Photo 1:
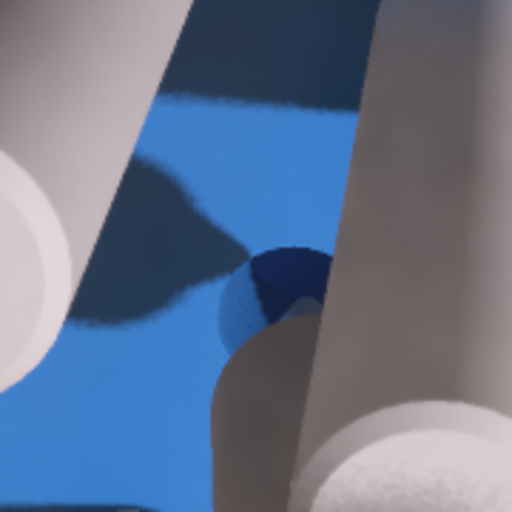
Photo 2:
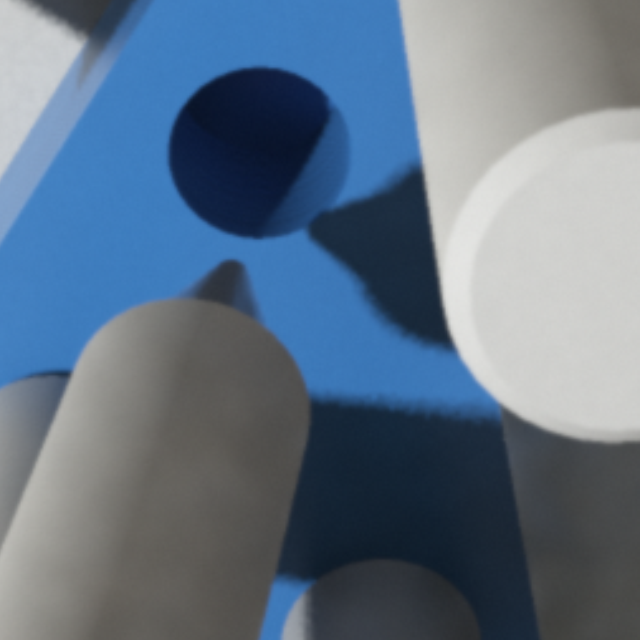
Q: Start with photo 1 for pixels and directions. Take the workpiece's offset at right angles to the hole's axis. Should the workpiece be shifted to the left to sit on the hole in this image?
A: Yes
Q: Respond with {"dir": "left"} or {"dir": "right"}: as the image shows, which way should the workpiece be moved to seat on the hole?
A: {"dir": "left"}
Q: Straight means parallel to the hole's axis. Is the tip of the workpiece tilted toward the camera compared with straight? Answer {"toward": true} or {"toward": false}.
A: {"toward": false}
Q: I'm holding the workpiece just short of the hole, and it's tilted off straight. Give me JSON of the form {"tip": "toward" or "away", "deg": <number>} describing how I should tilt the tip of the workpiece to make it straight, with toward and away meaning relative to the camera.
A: {"tip": "toward", "deg": 4}
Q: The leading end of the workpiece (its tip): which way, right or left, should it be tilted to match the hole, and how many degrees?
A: Right, 6°
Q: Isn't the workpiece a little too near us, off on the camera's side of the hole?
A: Yes
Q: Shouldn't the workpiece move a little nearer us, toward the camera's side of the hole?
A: No
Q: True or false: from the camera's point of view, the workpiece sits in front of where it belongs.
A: True
